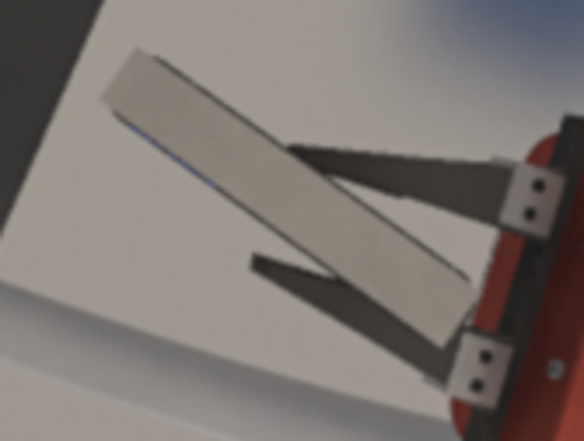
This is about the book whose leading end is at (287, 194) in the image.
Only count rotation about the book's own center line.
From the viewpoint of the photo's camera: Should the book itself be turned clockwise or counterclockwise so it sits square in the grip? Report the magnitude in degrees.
counterclockwise, 17 deg
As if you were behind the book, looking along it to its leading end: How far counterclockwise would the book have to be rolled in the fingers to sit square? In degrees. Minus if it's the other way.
-17
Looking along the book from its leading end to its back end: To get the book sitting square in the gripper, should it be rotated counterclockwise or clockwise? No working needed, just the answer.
counterclockwise
